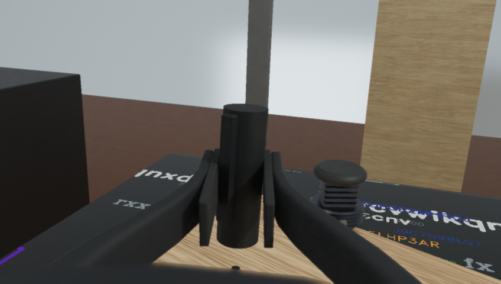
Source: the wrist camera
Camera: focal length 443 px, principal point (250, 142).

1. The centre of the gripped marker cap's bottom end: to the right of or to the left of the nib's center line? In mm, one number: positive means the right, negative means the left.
0.2

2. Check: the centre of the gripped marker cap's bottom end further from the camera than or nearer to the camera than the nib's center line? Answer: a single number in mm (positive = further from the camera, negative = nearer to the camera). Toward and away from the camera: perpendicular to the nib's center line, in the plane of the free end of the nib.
5.3

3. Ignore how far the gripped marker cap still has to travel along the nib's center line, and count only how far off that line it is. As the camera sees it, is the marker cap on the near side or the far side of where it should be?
the far side

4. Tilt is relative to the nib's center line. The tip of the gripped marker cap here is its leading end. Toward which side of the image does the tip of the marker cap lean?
Left

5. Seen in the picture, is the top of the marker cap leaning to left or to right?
right

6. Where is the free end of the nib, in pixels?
(235, 268)

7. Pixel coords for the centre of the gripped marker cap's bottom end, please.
(237, 238)

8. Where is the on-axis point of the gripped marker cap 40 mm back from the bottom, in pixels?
(245, 111)

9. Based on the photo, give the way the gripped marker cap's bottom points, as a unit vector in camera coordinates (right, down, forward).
[-0.07, 0.96, 0.25]

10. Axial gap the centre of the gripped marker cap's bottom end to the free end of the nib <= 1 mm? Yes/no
No

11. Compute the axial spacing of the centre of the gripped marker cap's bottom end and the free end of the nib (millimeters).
6.9 mm

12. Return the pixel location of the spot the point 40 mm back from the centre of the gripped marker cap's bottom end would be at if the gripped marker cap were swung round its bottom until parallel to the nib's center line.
(241, 112)

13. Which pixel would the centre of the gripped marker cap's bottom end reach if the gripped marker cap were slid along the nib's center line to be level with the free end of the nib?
(236, 258)

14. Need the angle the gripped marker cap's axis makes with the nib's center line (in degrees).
2.6°
